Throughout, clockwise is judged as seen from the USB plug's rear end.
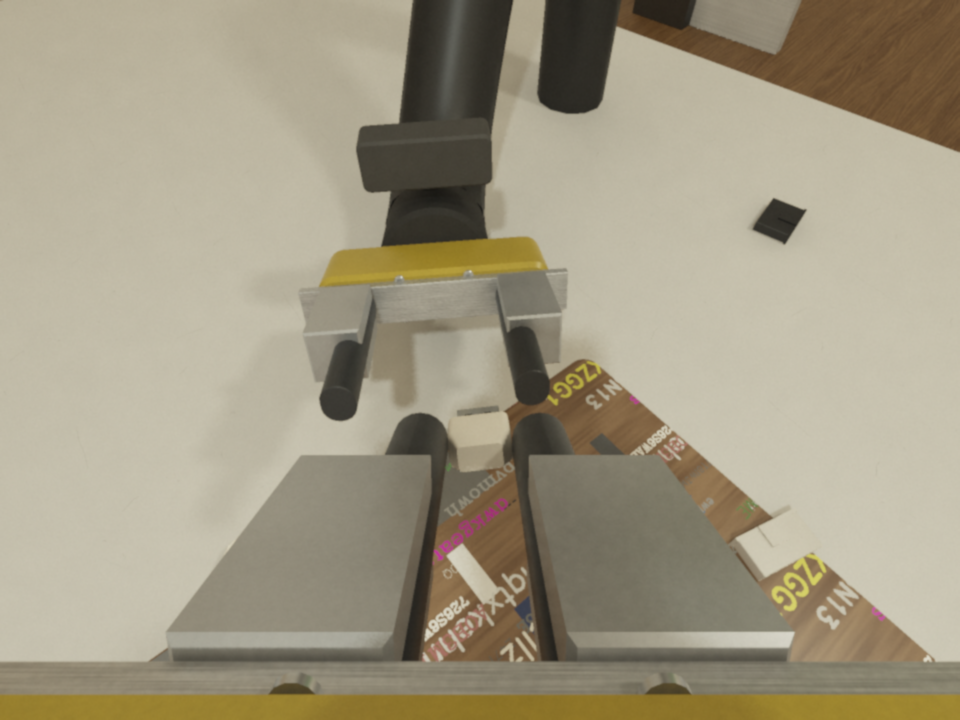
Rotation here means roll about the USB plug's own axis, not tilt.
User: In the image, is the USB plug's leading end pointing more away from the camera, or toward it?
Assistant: away

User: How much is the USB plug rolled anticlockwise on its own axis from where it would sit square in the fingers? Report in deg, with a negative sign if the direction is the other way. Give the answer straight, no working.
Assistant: 7
